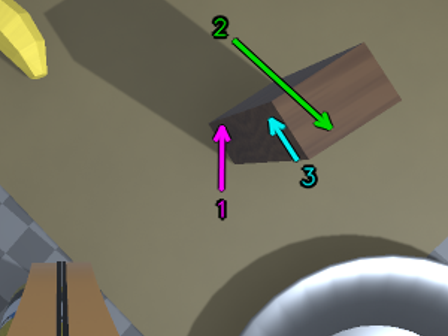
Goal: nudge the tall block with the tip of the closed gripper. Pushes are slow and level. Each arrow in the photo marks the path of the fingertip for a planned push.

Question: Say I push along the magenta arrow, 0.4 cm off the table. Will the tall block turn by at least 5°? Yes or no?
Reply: Yes
